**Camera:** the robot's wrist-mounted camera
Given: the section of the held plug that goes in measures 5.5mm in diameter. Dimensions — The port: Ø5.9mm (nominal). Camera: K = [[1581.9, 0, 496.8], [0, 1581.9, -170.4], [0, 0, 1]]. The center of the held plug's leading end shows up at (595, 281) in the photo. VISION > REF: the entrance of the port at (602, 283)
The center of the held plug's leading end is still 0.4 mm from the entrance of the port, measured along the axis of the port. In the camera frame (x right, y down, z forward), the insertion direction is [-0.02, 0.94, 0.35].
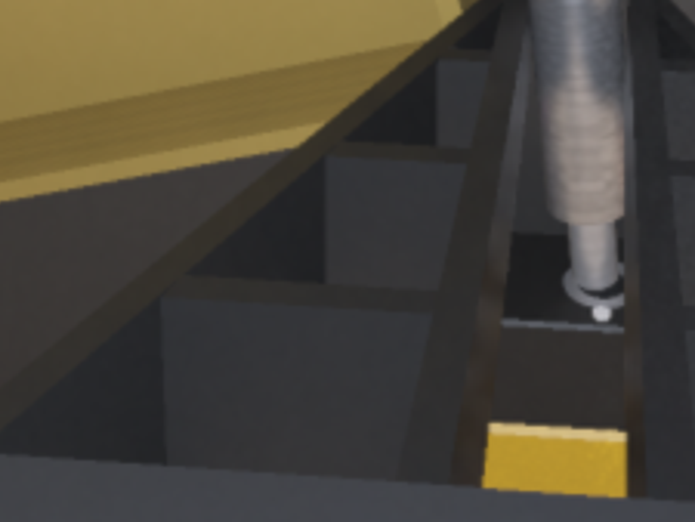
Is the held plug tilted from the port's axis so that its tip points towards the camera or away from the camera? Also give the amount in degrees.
towards, 1°

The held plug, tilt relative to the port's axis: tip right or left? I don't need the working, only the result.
right

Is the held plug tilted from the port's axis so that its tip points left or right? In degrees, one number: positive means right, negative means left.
6

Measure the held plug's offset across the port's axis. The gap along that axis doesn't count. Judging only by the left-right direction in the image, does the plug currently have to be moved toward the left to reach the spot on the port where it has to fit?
No

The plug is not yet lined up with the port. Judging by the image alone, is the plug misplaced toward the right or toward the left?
Toward the left
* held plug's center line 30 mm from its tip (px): (578, 54)
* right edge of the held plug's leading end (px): (611, 280)
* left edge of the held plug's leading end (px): (579, 281)
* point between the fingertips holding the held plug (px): (578, 35)
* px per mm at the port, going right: 8.5
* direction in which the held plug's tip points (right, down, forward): [0.08, 0.94, 0.33]
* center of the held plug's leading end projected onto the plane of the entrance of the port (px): (595, 283)
